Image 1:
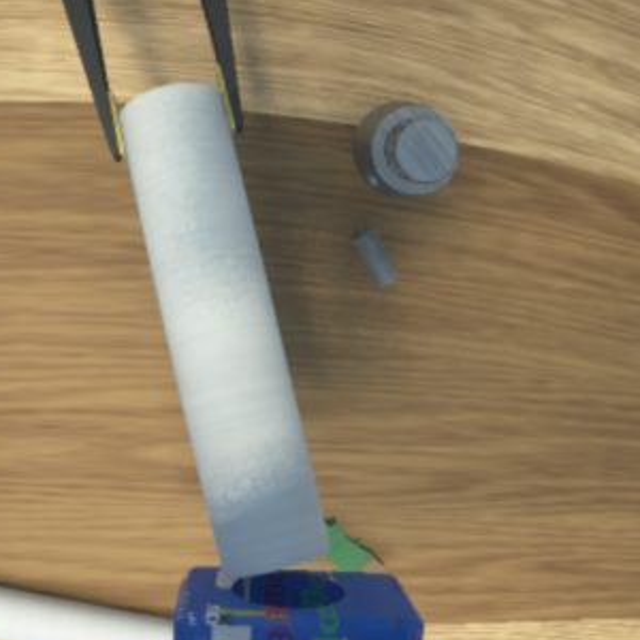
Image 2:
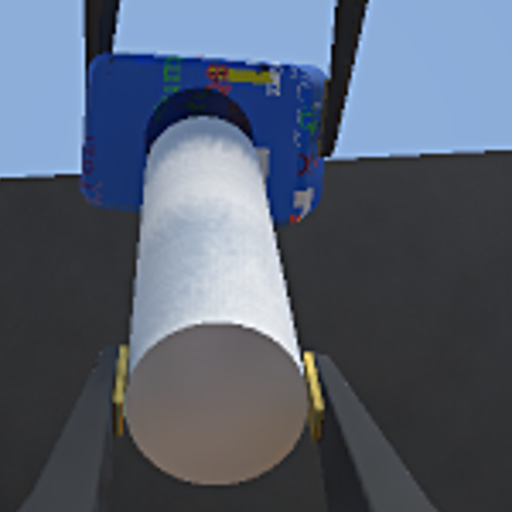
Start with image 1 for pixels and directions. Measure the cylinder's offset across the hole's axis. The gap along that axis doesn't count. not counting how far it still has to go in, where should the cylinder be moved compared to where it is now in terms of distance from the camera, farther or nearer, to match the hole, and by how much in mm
nearer, 6.1 mm
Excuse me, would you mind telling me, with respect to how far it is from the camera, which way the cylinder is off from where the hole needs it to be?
Too far from the camera
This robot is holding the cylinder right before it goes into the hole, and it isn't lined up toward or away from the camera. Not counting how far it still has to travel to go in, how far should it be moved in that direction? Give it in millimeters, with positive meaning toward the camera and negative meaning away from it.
+6.1 mm
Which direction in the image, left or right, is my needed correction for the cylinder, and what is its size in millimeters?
Right, 3.1 mm
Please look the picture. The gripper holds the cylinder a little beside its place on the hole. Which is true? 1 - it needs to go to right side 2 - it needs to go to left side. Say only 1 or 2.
1
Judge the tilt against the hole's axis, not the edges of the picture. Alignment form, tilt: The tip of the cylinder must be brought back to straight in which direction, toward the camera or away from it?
The tip must be brought back 10° away from the camera.
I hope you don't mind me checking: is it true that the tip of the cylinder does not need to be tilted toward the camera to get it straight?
Yes
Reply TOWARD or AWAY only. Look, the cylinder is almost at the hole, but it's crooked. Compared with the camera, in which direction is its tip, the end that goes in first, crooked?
TOWARD
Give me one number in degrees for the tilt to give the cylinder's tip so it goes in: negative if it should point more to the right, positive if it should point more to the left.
+17°
